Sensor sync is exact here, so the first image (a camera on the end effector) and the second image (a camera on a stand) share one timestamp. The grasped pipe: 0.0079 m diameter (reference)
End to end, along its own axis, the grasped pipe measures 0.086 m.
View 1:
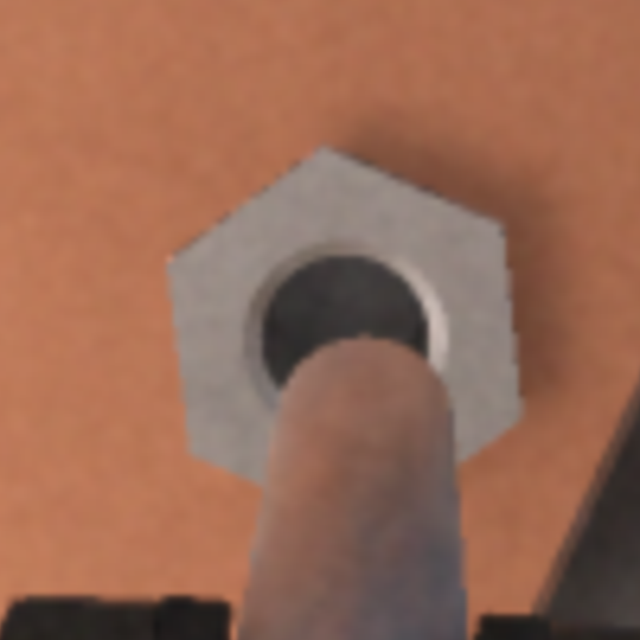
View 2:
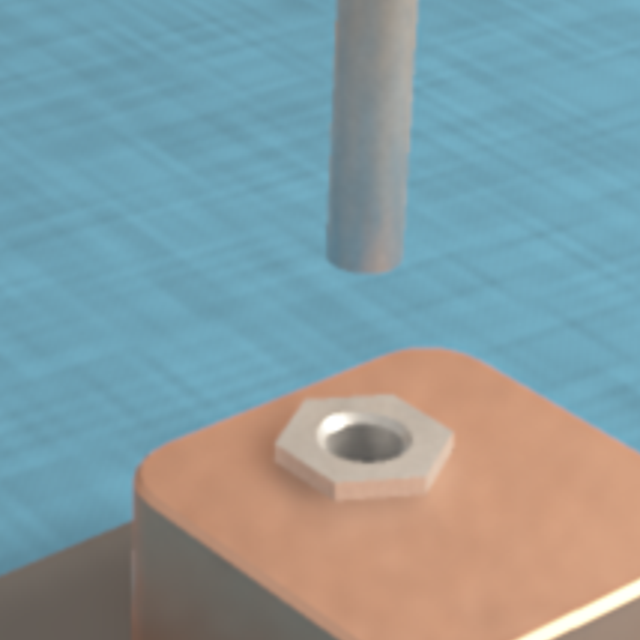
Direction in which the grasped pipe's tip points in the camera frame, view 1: [0.02, -0.27, 0.96]
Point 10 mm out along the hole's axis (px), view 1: (341, 377)
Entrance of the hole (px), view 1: (345, 341)
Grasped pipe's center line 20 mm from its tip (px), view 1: (359, 522)
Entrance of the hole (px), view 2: (364, 437)
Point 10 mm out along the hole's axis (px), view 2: (369, 354)
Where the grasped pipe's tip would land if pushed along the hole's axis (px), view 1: (369, 345)
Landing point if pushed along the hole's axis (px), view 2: (354, 433)
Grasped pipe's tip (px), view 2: (364, 255)
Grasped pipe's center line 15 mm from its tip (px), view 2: (370, 122)
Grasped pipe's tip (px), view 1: (364, 426)
